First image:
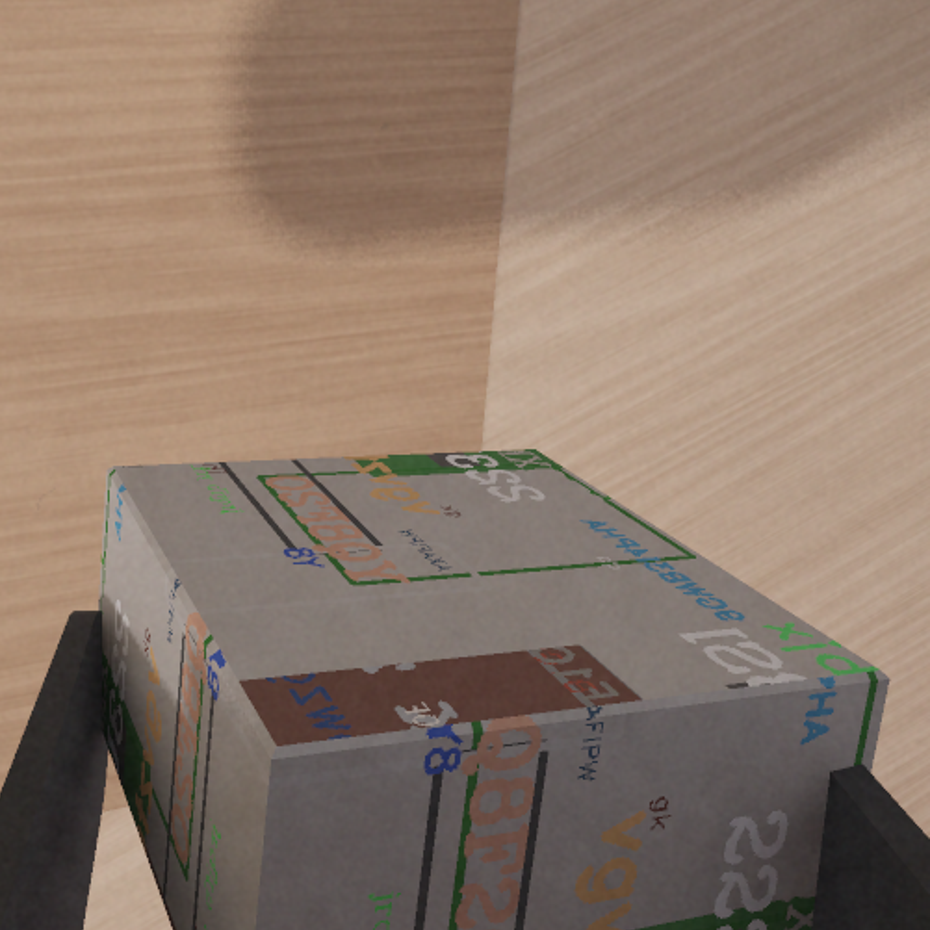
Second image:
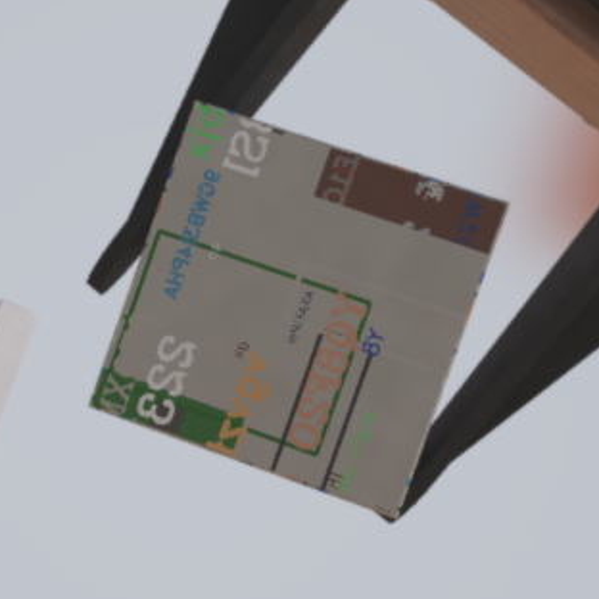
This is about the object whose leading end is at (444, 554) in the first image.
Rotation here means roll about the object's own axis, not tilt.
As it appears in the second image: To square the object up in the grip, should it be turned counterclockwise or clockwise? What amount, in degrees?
19° clockwise
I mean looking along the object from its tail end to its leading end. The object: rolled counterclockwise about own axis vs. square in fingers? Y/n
no
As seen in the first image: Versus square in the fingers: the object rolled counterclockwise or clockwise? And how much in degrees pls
19° counterclockwise
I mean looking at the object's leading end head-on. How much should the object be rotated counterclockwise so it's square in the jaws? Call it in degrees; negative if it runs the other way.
-19
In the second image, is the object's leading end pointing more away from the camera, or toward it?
toward
